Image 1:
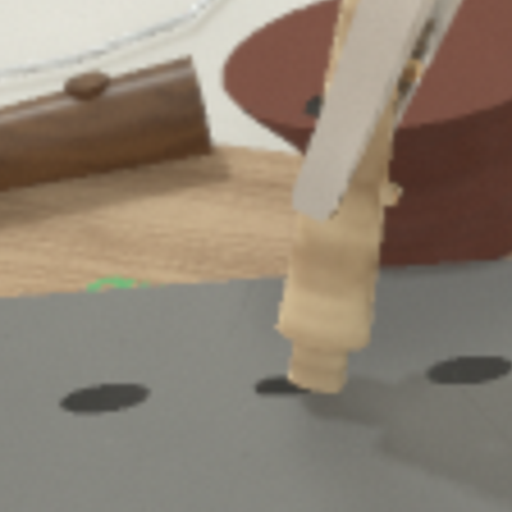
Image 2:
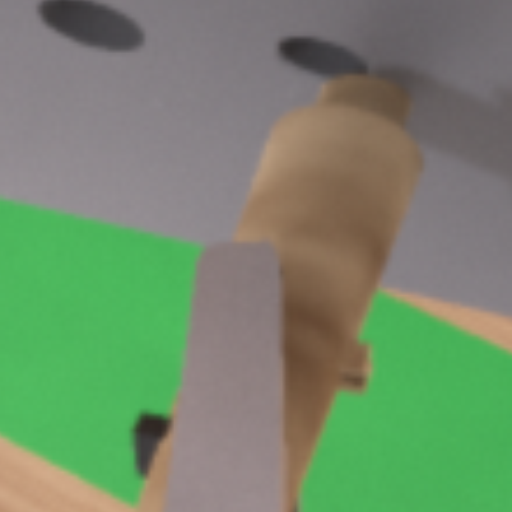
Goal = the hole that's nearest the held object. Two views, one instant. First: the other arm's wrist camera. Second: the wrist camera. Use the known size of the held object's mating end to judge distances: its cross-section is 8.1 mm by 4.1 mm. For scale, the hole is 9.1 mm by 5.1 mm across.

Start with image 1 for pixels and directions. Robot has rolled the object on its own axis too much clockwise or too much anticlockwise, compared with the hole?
clockwise
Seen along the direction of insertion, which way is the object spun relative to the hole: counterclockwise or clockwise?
It's spun clockwise.
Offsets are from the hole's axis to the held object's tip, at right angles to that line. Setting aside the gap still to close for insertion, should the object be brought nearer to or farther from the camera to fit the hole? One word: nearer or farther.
farther
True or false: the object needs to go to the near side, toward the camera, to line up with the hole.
False
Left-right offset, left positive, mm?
-3.8 mm
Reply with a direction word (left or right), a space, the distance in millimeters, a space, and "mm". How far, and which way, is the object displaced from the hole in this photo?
right 3.8 mm
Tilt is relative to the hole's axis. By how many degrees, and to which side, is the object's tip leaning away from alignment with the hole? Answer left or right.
17.2 degrees, left
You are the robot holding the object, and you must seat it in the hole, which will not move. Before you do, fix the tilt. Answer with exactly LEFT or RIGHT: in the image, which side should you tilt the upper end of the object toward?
LEFT
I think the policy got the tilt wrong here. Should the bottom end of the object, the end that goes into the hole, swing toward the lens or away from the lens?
away
